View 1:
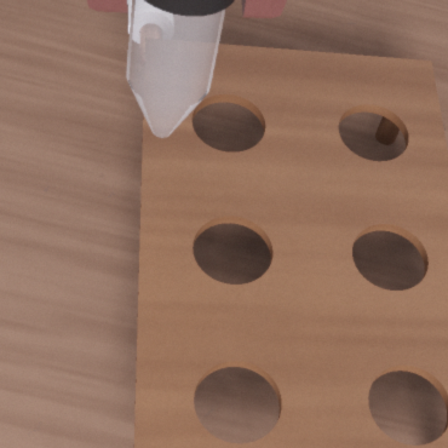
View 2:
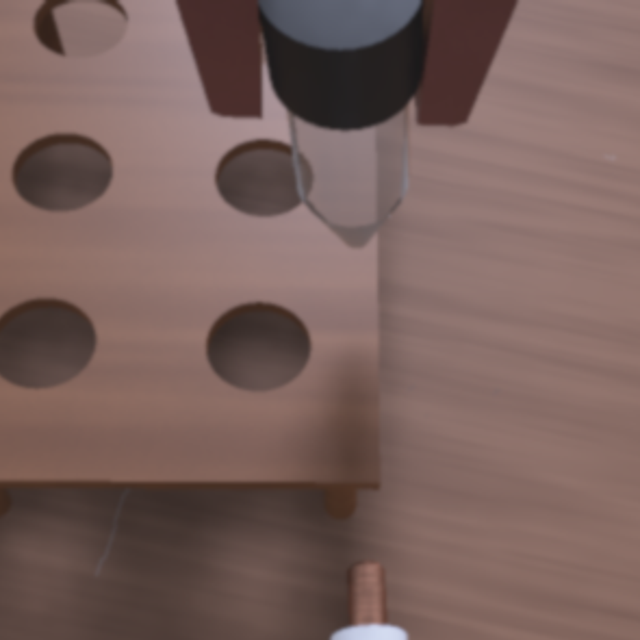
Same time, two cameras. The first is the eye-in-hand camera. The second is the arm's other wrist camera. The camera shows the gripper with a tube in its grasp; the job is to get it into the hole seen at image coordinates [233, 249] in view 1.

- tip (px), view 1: (161, 130)
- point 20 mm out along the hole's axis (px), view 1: (247, 184)
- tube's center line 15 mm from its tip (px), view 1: (170, 67)
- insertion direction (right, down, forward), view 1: [-0.14, 0.45, 0.88]
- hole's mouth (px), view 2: (264, 177)
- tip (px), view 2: (356, 237)
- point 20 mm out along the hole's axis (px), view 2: (255, 77)
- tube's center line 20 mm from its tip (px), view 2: (350, 143)
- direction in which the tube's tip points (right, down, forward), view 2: [-0.03, 0.33, 0.94]
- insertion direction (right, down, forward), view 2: [-0.08, 0.38, 0.92]
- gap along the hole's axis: 10 mm
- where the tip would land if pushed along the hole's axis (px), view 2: (355, 280)
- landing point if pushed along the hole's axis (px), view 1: (159, 164)

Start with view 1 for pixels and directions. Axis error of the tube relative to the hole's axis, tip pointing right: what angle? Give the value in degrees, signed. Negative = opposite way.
-3

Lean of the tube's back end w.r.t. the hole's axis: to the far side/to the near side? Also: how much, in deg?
4° to the far side

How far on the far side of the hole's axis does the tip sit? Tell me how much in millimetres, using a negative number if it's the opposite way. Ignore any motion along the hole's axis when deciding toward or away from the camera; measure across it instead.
+17

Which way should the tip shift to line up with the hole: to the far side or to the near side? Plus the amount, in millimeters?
17 mm to the near side

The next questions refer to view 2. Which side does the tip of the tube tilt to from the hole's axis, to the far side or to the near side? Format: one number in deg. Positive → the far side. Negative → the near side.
+3
